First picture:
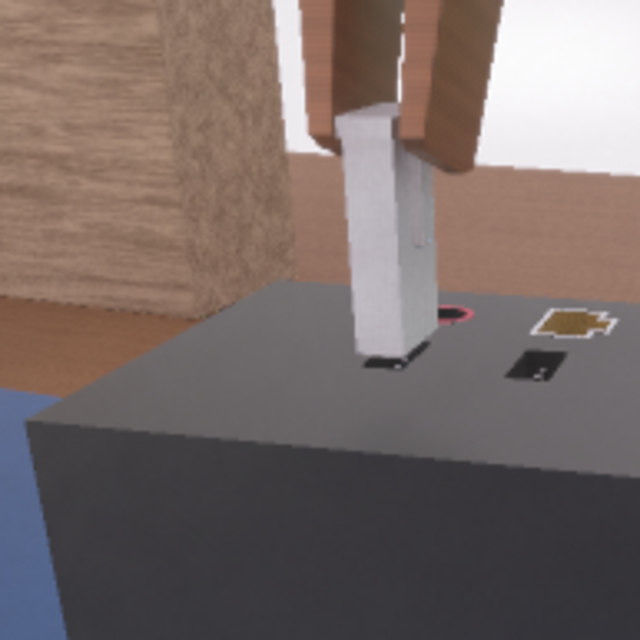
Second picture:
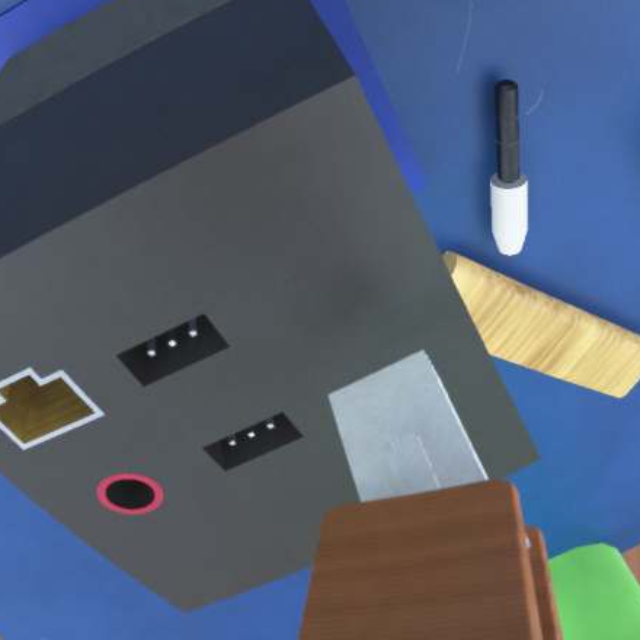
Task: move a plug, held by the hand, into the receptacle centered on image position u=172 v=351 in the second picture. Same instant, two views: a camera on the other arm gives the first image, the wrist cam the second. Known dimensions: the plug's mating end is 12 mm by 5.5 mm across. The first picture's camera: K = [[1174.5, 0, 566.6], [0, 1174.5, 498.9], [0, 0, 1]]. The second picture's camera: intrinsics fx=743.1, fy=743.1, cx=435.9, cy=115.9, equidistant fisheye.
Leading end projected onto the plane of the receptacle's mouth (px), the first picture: (402, 411)
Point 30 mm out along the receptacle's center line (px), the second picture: (189, 564)
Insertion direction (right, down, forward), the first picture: [-0.01, 0.91, 0.42]
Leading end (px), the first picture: (399, 342)

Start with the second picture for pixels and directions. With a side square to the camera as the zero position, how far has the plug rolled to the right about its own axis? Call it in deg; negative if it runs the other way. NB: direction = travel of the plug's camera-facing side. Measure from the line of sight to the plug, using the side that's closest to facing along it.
-8
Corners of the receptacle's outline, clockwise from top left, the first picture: (526, 349), (569, 352), (548, 381), (502, 378)
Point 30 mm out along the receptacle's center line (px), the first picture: (536, 129)

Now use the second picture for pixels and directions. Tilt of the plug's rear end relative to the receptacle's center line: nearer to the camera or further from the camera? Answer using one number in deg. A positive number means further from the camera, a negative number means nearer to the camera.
0

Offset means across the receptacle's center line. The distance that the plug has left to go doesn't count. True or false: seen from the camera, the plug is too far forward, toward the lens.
False

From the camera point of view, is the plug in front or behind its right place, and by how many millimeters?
Behind, 3.6 mm
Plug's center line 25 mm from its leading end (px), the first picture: (387, 115)
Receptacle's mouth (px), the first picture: (537, 364)
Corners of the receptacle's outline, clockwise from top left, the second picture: (115, 355), (204, 313), (230, 346), (143, 386)
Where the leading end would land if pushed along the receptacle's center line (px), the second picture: (366, 338)
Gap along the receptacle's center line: 8.5 mm
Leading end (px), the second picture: (384, 385)
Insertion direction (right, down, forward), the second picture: [-0.31, -0.39, 0.87]
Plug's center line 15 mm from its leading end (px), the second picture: (422, 482)
